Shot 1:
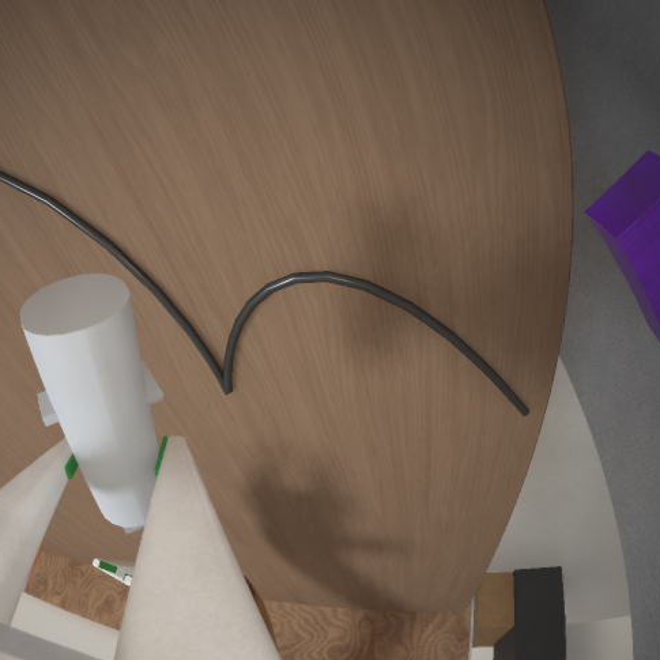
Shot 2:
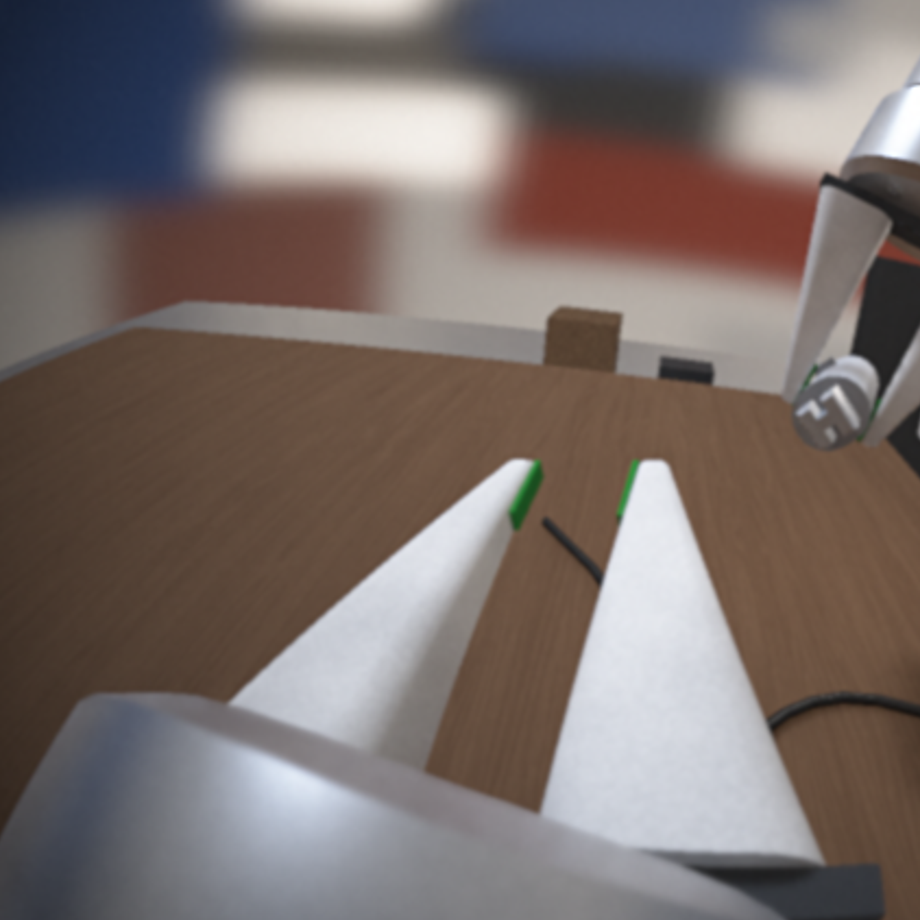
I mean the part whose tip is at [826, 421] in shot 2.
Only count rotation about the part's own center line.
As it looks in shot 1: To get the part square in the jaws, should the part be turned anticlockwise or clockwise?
clockwise
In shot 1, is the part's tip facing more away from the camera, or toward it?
away
